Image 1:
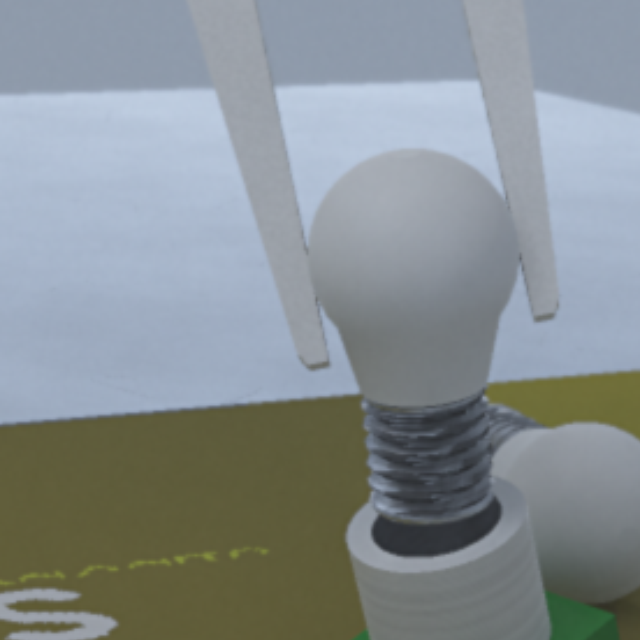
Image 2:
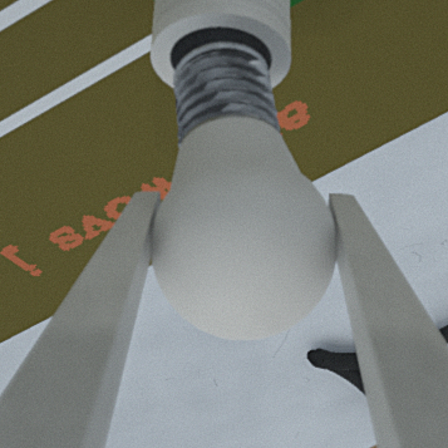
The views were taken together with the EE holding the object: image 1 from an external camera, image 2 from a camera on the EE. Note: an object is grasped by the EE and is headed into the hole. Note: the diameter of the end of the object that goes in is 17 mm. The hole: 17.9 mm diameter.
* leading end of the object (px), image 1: (432, 501)
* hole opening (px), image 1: (436, 520)
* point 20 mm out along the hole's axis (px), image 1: (408, 392)
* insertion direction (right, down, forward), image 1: [0.16, 0.88, 0.44]
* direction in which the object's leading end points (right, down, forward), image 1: [0.05, 0.95, 0.32]
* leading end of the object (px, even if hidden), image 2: (221, 74)
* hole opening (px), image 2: (221, 60)
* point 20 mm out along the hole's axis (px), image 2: (218, 158)
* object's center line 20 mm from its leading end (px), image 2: (233, 166)
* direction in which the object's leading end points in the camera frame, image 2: [-0.12, -0.82, 0.56]
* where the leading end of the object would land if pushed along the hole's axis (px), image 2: (221, 60)
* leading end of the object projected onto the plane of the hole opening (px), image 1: (437, 520)

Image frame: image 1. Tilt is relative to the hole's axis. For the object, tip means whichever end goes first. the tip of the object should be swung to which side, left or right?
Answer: right

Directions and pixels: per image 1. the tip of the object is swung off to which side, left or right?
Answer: left

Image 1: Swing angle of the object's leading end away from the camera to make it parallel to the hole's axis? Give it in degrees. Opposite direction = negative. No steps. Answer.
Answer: +6.7

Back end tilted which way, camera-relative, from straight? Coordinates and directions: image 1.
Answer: Away from the camera.
